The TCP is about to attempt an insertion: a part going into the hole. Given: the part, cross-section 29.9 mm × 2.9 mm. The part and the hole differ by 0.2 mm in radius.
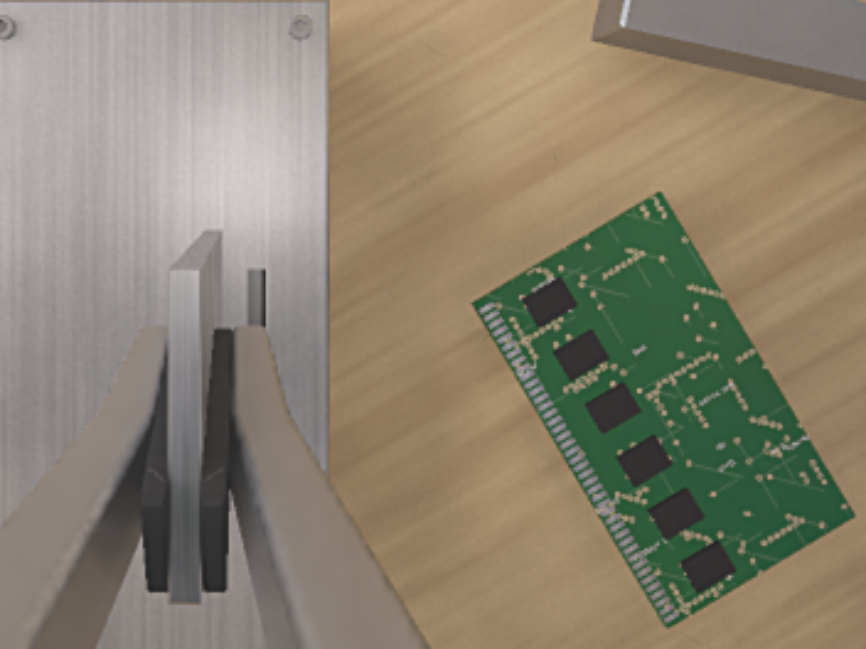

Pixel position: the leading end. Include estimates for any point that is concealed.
(213, 317)
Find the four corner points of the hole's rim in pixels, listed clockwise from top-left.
(247, 268), (265, 268), (265, 433), (247, 433)
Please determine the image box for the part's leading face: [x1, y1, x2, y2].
[205, 229, 222, 405]
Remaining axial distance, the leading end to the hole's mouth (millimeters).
9 mm
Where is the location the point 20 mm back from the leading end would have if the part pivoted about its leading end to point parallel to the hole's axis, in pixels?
(206, 348)
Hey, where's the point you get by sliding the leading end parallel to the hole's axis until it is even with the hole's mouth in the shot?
(216, 307)
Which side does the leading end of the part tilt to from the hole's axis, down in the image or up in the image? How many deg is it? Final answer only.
0 deg
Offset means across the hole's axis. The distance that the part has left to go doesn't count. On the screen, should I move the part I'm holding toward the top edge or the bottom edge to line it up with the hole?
bottom
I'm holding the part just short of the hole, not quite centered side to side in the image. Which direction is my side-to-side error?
Leftward.
